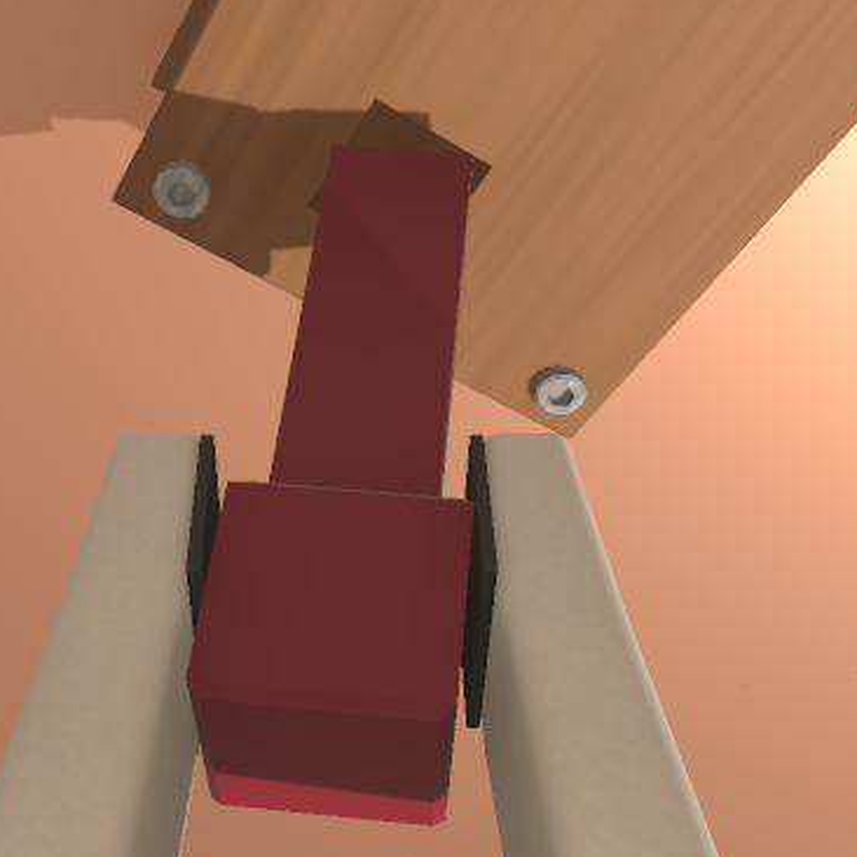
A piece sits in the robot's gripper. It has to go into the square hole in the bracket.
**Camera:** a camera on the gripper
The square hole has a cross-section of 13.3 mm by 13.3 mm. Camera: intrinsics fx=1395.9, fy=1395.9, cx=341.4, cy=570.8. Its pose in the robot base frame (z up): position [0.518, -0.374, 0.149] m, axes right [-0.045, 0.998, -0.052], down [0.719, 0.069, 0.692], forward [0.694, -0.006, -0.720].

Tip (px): [401, 203]
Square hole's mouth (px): [398, 186]
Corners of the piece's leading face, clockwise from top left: [332, 143], [473, 151], [465, 259], [335, 250]
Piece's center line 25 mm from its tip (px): [374, 396]
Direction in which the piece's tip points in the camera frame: [0.12, -0.81, 0.57]
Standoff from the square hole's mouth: 0.46 cm
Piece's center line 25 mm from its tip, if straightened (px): [394, 354]
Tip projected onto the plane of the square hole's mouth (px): [402, 179]
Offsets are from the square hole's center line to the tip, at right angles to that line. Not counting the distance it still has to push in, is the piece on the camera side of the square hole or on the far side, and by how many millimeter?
On the camera side, 0.8 mm.
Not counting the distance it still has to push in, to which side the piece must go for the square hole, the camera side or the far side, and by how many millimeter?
To the far side, 0.8 mm.
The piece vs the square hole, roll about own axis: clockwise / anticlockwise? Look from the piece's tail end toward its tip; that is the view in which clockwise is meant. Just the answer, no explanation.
Anticlockwise
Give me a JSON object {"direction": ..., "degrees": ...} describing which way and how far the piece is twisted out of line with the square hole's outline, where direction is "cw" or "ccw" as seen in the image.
{"direction": "ccw", "degrees": 30.0}
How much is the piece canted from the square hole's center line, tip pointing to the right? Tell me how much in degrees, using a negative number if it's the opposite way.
+3.6
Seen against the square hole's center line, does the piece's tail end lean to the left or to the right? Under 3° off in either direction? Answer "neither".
Left
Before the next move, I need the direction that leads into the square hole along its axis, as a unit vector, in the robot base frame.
[0.00, 0.00, -1.00]
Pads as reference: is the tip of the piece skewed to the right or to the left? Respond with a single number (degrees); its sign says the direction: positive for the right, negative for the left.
+6.7
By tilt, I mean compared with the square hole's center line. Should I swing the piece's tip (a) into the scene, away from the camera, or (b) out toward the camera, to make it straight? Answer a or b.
a
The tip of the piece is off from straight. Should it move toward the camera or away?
away
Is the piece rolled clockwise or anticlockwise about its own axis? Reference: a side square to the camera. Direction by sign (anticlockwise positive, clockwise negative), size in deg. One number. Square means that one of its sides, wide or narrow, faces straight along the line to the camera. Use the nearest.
+5.2
